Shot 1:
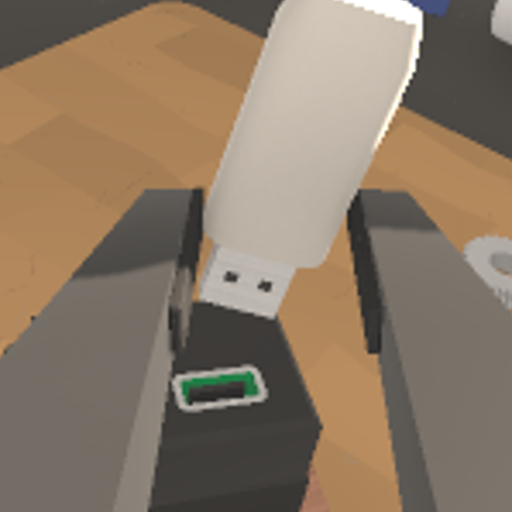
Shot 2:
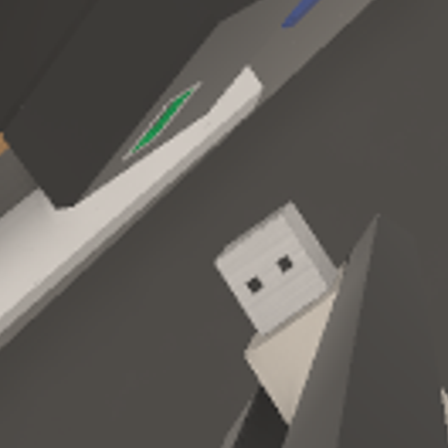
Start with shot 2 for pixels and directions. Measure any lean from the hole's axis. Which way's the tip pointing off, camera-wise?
Toward the camera.

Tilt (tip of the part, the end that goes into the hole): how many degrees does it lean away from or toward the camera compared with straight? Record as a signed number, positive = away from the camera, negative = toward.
-11°

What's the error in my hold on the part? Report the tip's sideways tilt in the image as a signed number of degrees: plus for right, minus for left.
5°

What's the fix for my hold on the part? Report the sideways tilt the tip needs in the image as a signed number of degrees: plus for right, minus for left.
-5°

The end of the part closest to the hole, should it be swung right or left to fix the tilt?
It should be swung left.
